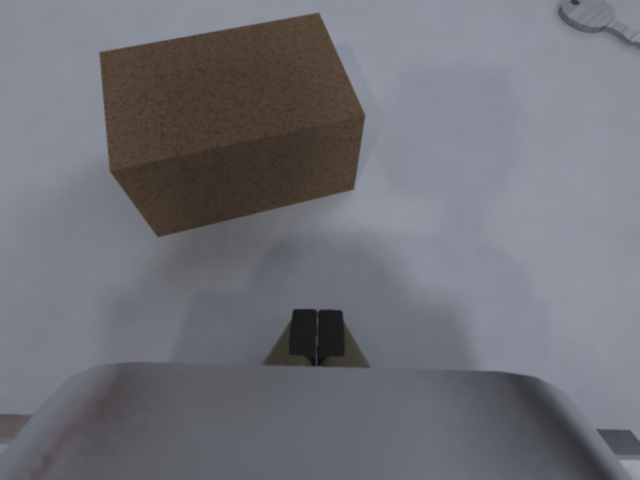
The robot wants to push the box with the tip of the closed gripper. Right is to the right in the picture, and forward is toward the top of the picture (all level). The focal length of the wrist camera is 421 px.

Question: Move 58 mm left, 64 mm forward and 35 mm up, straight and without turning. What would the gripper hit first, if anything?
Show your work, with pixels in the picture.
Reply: Path of the gripper's tip: [317, 321] to [103, 52]
Height above the table: 9 mm to 44 mm
After 49 mm, a finger hits the box at [183, 169].
Answer: The box

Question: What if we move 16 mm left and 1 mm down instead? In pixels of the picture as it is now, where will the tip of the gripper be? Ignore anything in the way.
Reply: [261, 321]

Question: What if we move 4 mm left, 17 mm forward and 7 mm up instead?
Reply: [303, 256]
